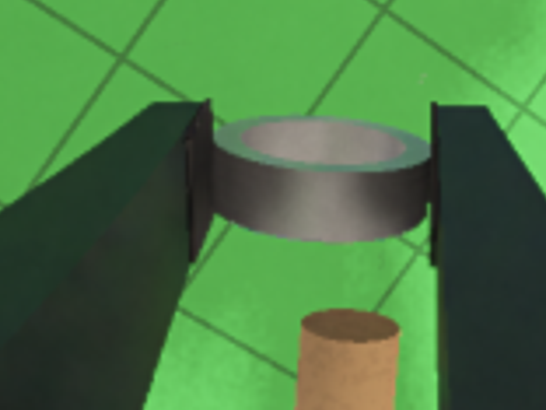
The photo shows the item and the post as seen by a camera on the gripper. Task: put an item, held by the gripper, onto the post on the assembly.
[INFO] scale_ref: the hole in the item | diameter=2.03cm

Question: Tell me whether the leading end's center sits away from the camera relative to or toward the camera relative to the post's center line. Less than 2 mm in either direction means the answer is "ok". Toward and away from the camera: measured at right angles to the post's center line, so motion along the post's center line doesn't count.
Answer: ok
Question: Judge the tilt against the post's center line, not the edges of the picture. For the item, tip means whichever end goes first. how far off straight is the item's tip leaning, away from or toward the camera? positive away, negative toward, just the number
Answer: +3°
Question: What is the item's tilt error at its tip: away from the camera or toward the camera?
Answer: The tip is off by 3° away from the camera.
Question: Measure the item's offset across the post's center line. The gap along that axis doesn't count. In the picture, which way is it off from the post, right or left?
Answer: left
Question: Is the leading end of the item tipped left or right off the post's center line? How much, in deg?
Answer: 0°
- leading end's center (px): (318, 208)
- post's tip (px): (350, 325)
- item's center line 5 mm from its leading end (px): (321, 169)
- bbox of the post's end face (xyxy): [301, 308, 400, 342]
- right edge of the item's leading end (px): (426, 215)
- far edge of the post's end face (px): (351, 308)
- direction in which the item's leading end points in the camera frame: [-0.09, 0.97, 0.24]
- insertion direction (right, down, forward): [-0.09, 0.98, 0.19]
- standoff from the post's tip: 14.7 mm
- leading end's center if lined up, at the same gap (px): (359, 212)
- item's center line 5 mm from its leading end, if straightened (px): (321, 168)
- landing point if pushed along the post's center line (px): (310, 320)
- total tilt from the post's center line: 3°
